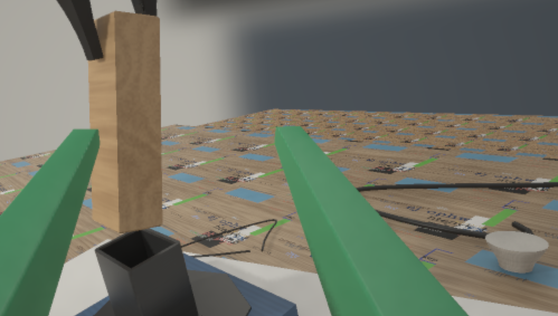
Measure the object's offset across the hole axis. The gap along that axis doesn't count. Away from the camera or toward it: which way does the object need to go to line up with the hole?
toward
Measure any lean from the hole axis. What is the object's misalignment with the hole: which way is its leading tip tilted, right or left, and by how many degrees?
Left, 14 degrees
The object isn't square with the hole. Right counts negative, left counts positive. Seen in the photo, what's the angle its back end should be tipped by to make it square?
14°
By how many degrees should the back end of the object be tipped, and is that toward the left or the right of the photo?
14°, toward the left.
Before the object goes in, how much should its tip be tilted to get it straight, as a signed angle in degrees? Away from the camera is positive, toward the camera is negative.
+8°
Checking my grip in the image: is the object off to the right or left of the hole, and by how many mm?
Left, 1.9 mm
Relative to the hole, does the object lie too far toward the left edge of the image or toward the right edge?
It lies too far toward the left edge.
